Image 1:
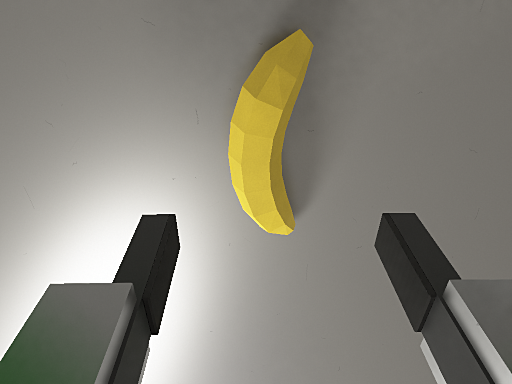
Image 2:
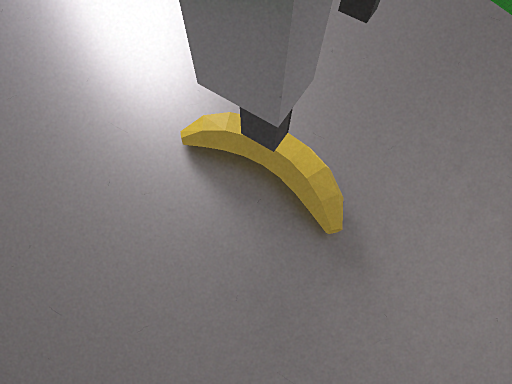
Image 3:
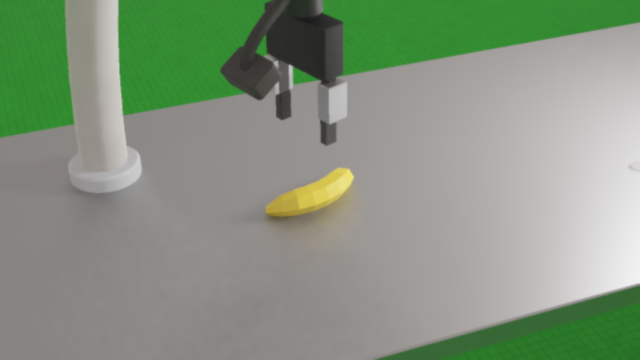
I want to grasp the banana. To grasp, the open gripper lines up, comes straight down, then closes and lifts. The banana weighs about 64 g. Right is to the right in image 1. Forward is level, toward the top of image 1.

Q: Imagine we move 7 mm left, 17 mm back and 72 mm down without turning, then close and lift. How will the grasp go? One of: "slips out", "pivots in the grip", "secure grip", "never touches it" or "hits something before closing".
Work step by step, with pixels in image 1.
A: Open fingertips: (192, 171) and (317, 171)
Their height above the table: 35 mm
Way in: clear.
Between the pads: nothing. They close 8 mm short of it.
Answer: never touches it
